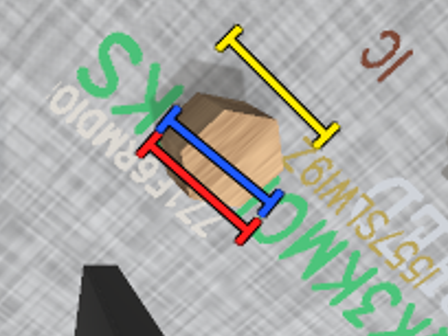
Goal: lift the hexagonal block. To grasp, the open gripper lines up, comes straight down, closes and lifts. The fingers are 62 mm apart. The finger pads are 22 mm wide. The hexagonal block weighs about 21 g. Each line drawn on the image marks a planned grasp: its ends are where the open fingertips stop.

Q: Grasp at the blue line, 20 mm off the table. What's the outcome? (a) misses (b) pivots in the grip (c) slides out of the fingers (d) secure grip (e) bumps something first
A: d
